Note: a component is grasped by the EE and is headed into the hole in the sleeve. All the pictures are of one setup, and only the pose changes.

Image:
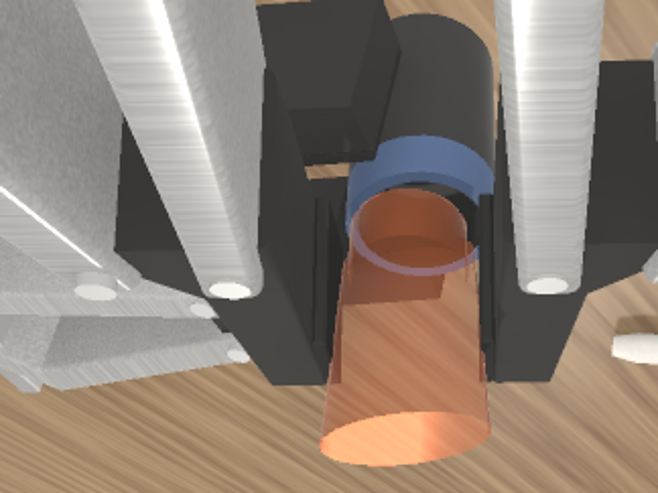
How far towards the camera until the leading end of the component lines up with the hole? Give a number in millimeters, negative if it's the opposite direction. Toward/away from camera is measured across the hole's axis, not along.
-0.4

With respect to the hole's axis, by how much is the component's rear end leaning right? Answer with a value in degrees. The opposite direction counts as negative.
0
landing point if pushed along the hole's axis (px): (408, 225)

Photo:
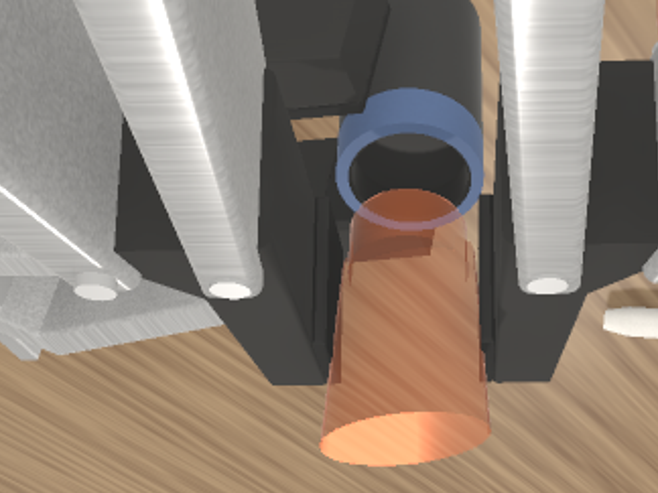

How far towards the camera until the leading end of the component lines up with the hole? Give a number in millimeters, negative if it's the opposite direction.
0.0

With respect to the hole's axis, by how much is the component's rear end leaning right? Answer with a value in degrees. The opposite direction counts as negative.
0
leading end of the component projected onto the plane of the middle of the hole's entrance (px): (409, 180)

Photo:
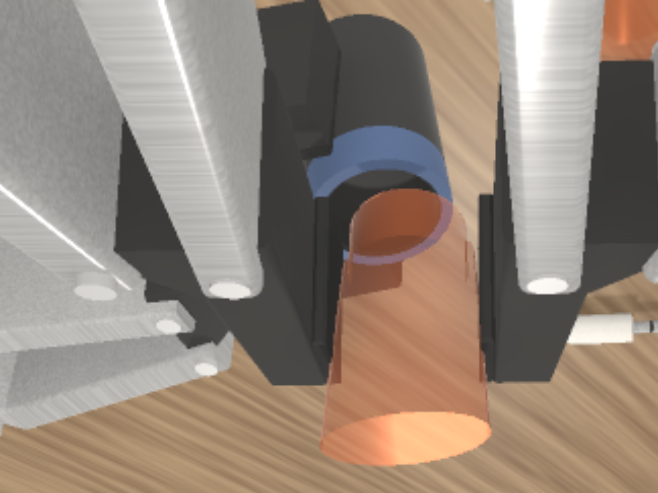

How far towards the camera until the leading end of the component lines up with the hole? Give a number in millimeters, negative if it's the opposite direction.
-4.2

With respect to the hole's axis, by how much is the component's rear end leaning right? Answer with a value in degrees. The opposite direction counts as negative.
-8
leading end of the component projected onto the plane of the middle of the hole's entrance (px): (402, 192)

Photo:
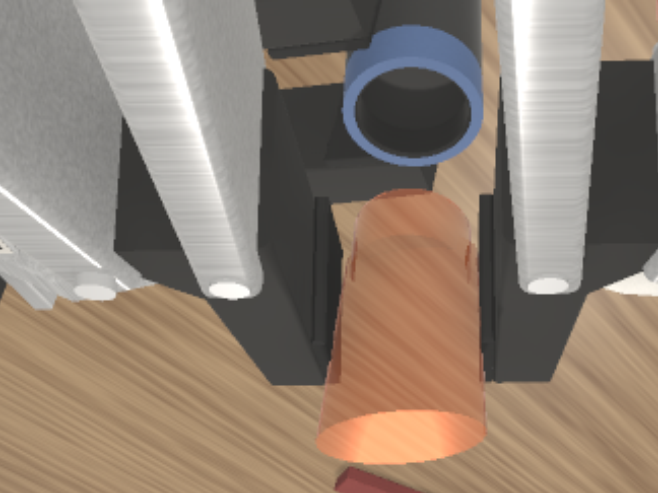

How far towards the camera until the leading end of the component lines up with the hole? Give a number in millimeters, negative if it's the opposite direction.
-1.8

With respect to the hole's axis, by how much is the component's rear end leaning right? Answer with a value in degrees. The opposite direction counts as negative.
-2
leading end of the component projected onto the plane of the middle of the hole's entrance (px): (415, 106)

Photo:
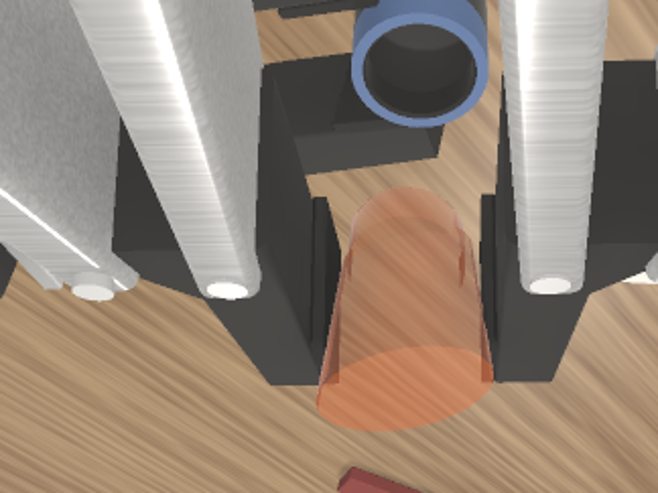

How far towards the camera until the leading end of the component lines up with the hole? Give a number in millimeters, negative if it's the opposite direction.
2.9

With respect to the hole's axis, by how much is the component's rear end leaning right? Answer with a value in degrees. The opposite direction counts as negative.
0
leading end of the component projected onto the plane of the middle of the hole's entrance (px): (410, 87)

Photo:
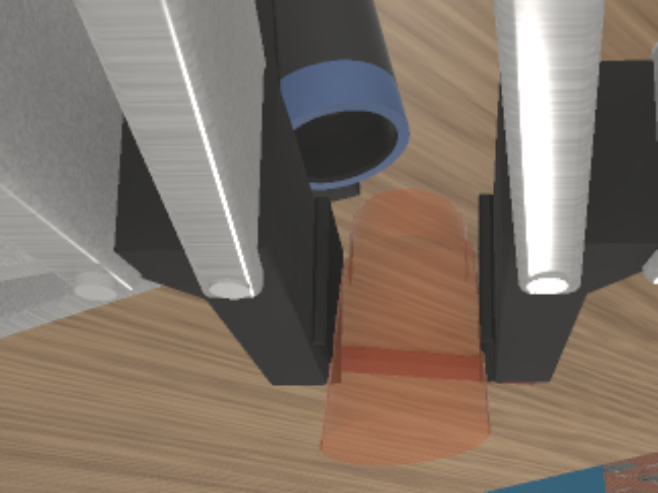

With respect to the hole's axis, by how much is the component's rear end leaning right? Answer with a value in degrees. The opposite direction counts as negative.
-13
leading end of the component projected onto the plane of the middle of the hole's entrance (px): (383, 136)

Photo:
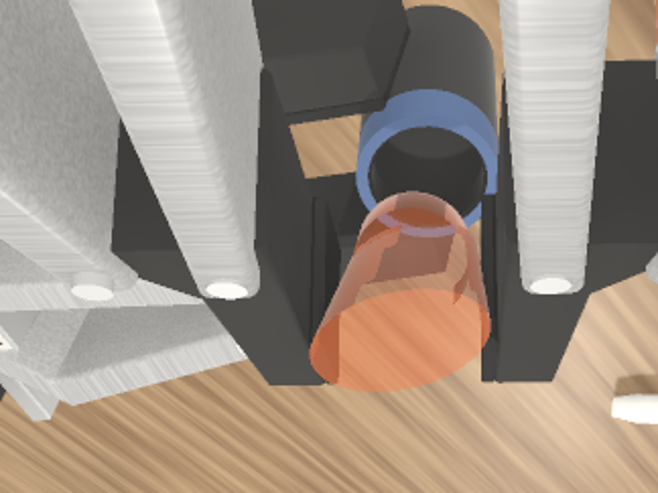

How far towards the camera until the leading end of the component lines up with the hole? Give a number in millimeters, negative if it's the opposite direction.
4.9

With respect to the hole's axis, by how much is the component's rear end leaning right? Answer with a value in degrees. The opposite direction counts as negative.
-2
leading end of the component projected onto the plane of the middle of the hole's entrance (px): (416, 204)

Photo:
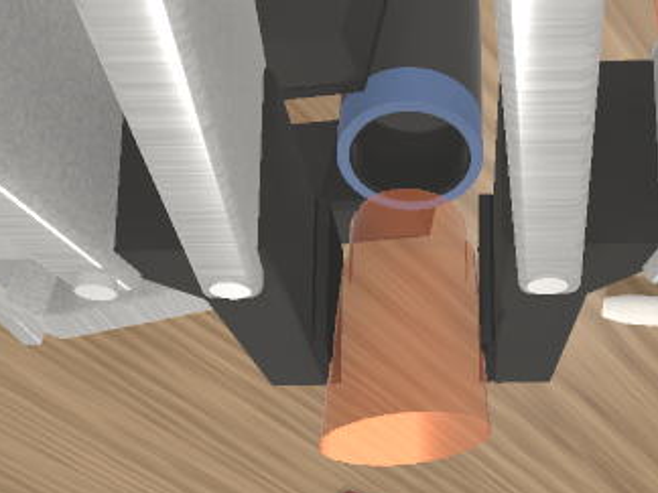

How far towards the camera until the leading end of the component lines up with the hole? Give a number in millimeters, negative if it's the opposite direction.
0.0

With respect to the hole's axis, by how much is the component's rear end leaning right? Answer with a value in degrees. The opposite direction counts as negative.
0
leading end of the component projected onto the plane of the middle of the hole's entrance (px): (410, 158)
